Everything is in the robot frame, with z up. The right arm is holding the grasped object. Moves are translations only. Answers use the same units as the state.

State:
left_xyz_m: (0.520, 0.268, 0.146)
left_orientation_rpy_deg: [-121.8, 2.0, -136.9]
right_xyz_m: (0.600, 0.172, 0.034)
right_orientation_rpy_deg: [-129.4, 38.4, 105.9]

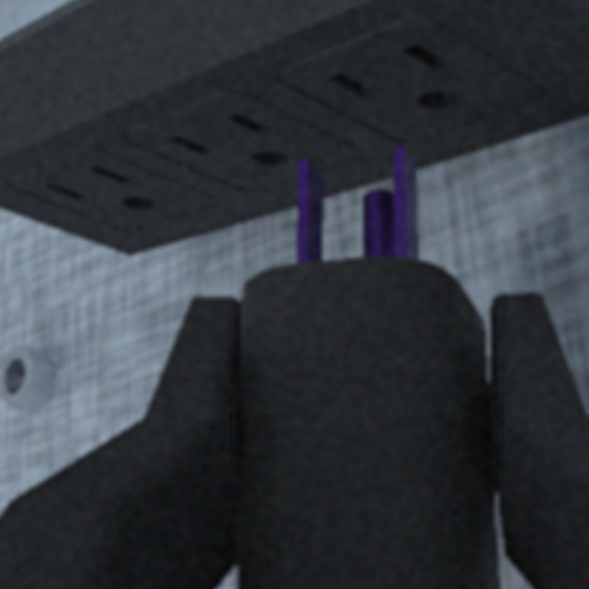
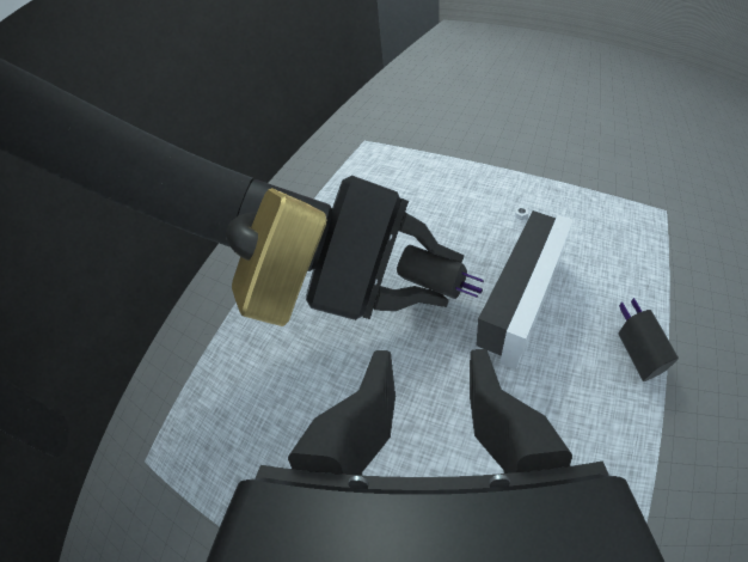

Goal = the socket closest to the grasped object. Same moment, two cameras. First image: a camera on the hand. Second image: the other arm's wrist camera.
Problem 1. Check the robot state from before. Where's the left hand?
(0.520, 0.268, 0.146)
